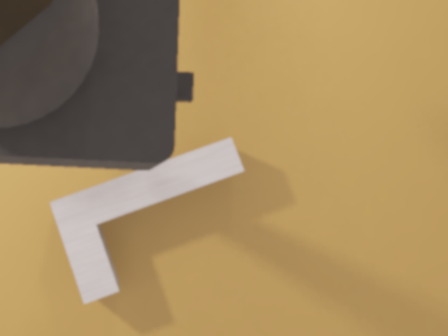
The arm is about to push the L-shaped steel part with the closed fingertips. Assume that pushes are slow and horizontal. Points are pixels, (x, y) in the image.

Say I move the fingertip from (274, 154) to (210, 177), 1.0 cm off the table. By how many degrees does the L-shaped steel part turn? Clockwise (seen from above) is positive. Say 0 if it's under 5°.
0
